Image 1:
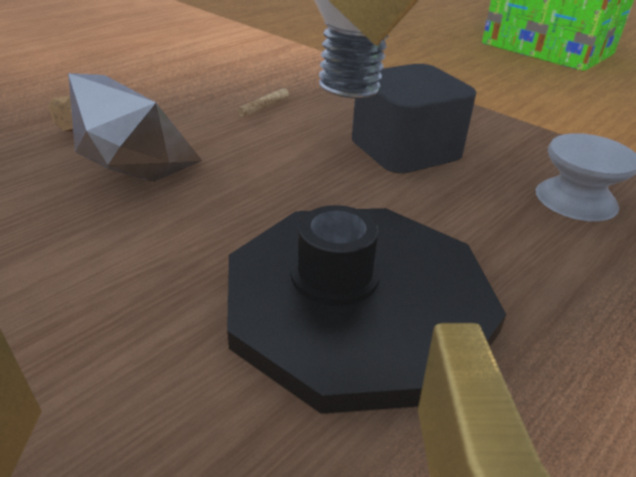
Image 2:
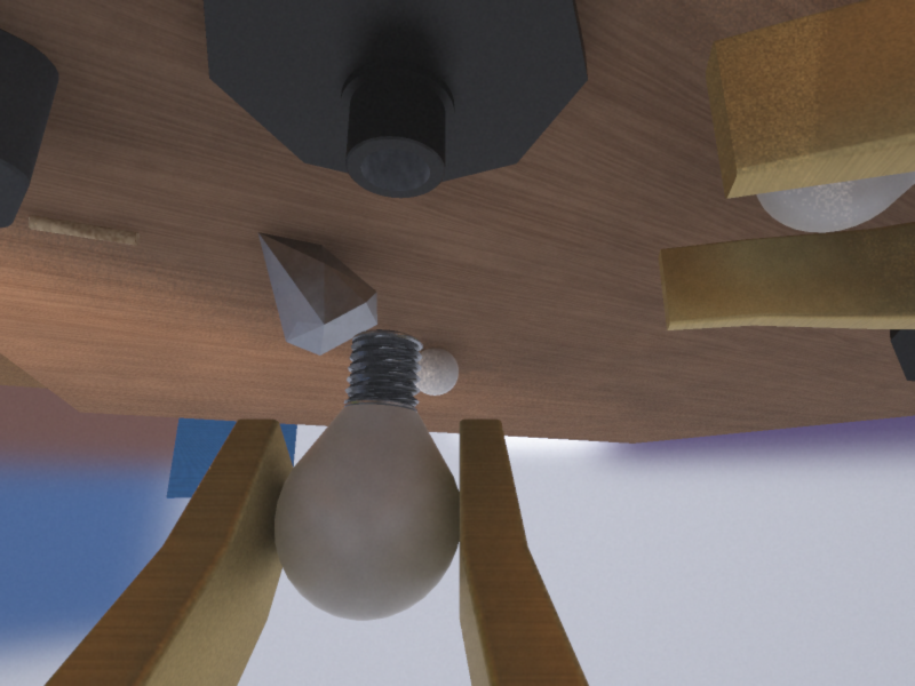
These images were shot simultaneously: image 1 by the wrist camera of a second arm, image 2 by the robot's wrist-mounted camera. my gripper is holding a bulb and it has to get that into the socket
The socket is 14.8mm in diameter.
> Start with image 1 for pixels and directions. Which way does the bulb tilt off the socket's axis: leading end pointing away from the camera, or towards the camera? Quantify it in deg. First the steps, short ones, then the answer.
If it were straight, the bulb would be seen about 69° from end-on
It's seen about 70° from end-on
Its back end leans 70 - 69 = 1° away from the camera, so its leading end points towards the camera
Answer: towards, 1 degree
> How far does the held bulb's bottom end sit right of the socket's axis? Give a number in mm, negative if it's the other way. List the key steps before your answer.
Leading end at (348, 87), socket at (338, 226)
Gap along the axis ≈ 38.3 mm
Pushed straight in, it lands at (338, 225)
Its miss has a component of 0.0 px right
Scale that way ≈ 3.74 px/mm
Offset = 0.0 / 3.74 = 0.0 mm
Answer: 0.0
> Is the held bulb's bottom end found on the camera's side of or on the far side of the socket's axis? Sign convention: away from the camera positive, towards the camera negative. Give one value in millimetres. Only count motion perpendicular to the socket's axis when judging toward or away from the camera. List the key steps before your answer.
Image 1: leading end at (348, 87), socket at (338, 226)
Image 2: leading end at (387, 341), socket at (395, 171)
Let g be the gap along the axis, d the offset away from image 1's camera, and s the offset to the right in image 1
s ≈ 0.0 mm
In image 1 it looks 31.2 mm out along the axis: 0.81 g + 0.58 d = 31.2
In image 2 it looks -0.2 mm across the axis (right is positive): -0.94 d - 0.34 s = -0.2
Solving: g = 38.4 mm, d = 0.2 mm
Answer: +0.2
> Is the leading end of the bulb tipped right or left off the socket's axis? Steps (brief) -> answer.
Leading end at (348, 87)
10 mm back along its center line: (354, 42)
If it were straight, that would be at (352, 42)
The difference has a component of 2.6 px right
At about 4.68 px/mm, that's 2.6 / 4.68 = 0.6 mm
Its back end leans asin(0.6 / 10) = 3° that way, so its leading end points left
Answer: left
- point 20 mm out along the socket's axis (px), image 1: (343, 160)
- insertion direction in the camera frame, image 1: [-0.03, 0.80, 0.61]
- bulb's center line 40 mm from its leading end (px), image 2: (366, 565)
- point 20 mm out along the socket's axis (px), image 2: (392, 255)
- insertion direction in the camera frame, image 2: [0.00, -0.96, 0.28]
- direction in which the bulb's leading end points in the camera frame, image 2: [0.04, -0.94, 0.33]
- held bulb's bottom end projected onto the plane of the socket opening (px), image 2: (394, 171)
